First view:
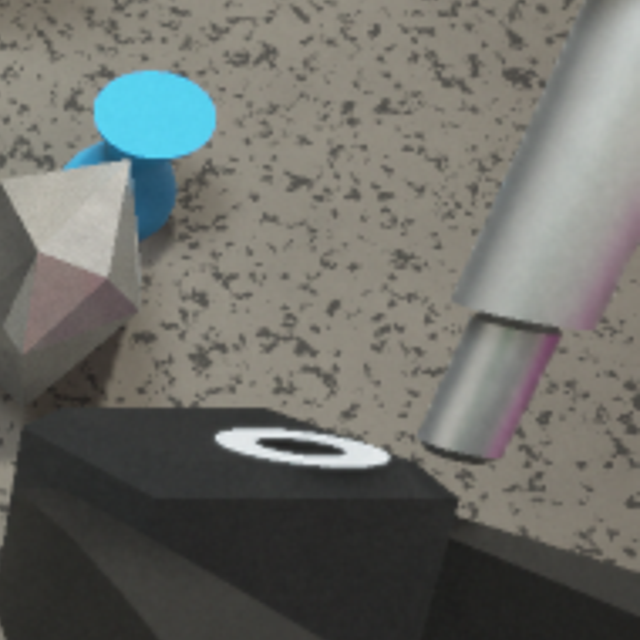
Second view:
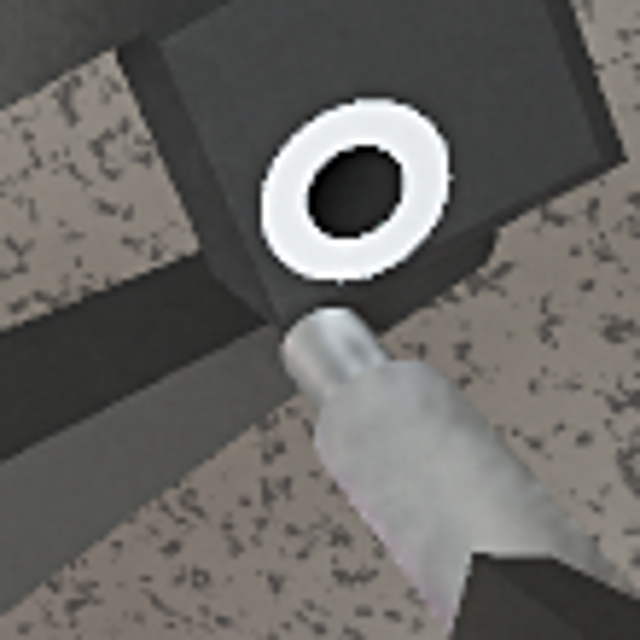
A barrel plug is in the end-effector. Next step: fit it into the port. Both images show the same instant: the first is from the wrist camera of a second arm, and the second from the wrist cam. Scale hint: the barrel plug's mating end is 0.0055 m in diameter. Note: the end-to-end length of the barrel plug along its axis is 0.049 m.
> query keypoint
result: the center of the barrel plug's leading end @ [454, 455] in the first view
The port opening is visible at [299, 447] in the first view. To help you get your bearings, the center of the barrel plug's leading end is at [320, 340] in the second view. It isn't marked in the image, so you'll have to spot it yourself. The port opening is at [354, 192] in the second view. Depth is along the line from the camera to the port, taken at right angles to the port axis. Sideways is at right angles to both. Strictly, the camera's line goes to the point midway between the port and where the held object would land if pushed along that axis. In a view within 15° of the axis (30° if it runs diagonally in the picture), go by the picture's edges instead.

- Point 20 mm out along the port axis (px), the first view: [360, 189]
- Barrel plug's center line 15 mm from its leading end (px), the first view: [547, 259]
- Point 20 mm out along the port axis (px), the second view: [504, 288]
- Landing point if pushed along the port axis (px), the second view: [315, 336]
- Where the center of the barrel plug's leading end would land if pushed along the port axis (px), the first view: [451, 465]

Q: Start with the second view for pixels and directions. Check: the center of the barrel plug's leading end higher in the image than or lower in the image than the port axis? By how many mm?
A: 9.7 mm lower

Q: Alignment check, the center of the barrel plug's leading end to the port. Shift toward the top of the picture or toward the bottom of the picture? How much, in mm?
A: 9.7 mm up

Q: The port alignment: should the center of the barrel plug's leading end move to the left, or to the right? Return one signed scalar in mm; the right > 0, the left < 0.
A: 0.6

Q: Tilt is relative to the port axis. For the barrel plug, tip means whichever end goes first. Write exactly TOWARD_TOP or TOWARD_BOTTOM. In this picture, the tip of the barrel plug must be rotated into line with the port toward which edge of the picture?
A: TOWARD_BOTTOM
